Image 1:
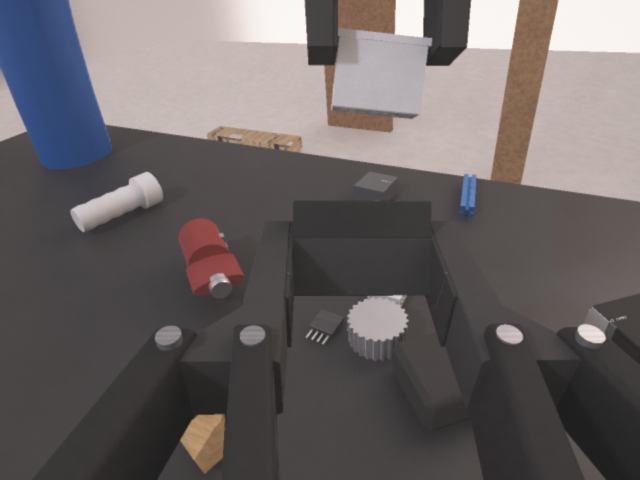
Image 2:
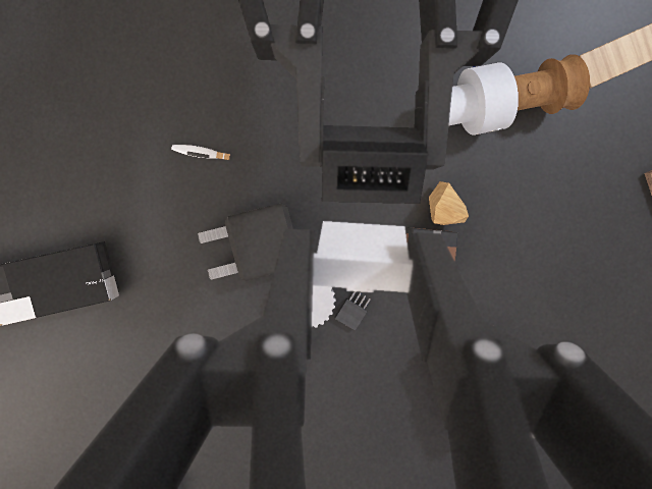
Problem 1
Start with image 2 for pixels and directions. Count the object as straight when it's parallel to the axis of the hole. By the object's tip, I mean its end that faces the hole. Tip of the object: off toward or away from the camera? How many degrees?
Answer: Away, 4°
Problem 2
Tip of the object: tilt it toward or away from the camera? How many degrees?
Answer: Toward, 4°
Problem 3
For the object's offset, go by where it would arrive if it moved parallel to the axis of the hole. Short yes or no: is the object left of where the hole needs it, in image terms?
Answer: Yes
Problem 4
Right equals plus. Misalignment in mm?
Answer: -6 mm
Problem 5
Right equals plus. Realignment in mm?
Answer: 6 mm
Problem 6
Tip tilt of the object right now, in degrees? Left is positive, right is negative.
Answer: -5°
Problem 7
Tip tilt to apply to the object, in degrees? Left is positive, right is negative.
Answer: +5°
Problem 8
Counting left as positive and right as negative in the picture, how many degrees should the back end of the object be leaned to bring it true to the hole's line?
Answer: -5°
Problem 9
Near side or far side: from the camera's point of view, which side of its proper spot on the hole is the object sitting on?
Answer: Far side
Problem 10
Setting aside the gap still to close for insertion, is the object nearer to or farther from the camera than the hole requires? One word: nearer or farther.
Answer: farther
